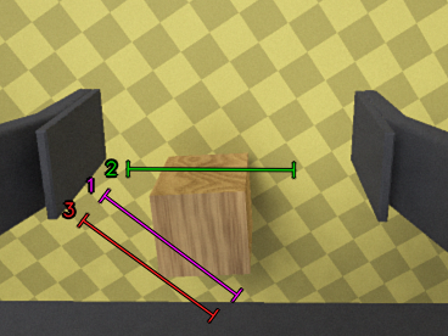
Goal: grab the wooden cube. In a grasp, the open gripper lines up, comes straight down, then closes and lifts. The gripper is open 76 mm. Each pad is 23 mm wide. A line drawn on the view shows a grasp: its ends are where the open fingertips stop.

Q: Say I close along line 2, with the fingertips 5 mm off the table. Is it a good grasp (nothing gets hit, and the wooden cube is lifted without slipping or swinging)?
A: Yes
